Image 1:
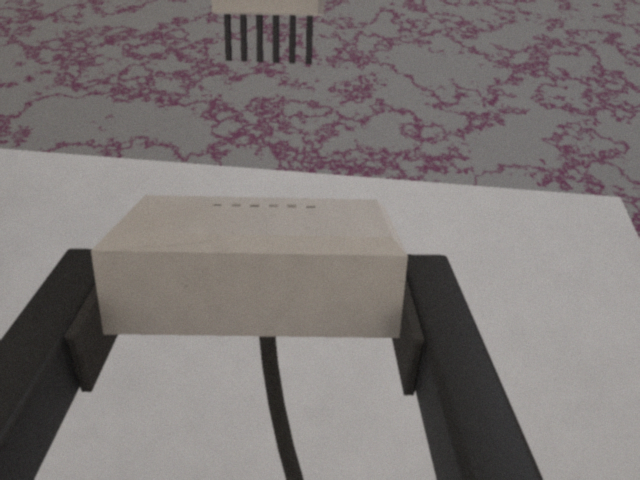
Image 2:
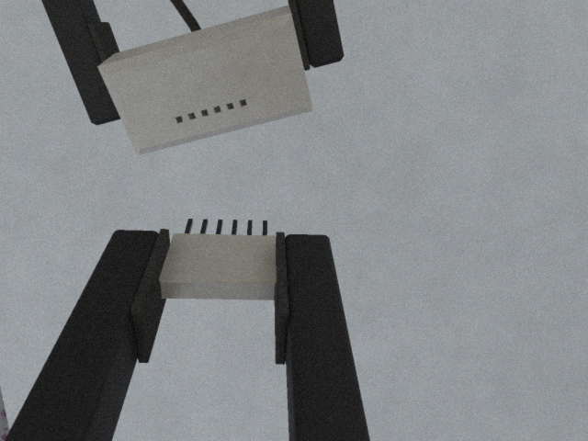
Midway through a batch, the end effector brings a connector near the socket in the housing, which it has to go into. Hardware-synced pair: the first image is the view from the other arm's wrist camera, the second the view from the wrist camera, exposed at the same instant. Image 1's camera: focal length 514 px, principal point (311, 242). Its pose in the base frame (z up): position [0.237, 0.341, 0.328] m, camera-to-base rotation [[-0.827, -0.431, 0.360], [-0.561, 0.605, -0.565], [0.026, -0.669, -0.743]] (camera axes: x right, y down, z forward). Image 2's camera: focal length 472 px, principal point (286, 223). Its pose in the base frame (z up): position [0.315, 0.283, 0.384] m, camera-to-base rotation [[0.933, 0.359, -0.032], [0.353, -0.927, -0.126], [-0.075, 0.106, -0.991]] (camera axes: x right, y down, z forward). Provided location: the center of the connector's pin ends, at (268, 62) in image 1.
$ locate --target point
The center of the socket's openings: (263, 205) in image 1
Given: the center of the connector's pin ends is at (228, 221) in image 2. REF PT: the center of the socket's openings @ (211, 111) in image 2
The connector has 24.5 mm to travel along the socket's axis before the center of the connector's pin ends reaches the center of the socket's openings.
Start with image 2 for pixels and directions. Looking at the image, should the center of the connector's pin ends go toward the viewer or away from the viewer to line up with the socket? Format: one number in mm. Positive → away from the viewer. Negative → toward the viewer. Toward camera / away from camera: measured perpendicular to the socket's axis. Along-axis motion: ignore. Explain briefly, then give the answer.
Image 2: leading end at (228, 221), socket at (211, 111)
Image 1: leading end at (268, 62), socket at (263, 205)
Let g be the gap along the axis, d the offset away from image 2's camera, and s the offset to the right in image 2
s ≈ 9.8 mm
In image 2 it looks 22.7 mm out along the axis: 0.33 g + 0.94 d - 0.11 s = 22.7
In image 1 it looks 29.3 mm out along the axis: 0.95 g + 0.26 d + 0.17 s = 29.3
Solving: g = 24.5 mm, d = 16.7 mm
=> -16.7
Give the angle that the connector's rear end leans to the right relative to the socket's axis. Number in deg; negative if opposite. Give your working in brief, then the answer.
Leading end at (228, 221)
20 mm back along its center line: (220, 272)
If it were straight, that would be at (220, 272)
The difference has a component of 0.0 px to the left
At about 5.0 px/mm, that's 0.0 / 5.0 = 0.0 mm
Its rear end leans asin(0.0 / 20) = 0° that way
=> 0
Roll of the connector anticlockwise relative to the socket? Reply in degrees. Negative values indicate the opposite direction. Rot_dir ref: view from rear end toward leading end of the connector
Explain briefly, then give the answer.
Across its leading end, its midline runs from (188, 220) to (267, 222)
Matched to the socket, that would run from (190, 230) to (265, 212)
So it's rolled about 17° clockwise
=> -17
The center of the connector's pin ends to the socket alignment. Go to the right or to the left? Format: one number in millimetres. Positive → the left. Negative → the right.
9.8
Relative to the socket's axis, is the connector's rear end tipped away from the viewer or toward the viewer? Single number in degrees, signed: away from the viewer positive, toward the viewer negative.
0
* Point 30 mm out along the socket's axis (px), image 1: (261, 33)
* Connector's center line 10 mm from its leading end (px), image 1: (267, 9)
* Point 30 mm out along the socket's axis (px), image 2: (195, 157)
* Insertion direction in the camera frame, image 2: [-0.03, -0.52, 0.86]
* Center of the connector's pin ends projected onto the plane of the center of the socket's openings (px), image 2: (234, 176)
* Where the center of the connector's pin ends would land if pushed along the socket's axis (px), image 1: (268, 178)
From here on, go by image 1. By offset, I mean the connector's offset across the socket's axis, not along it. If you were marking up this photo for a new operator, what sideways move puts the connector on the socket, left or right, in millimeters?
Left, 1.1 mm
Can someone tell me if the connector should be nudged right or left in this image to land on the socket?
It should be nudged left.
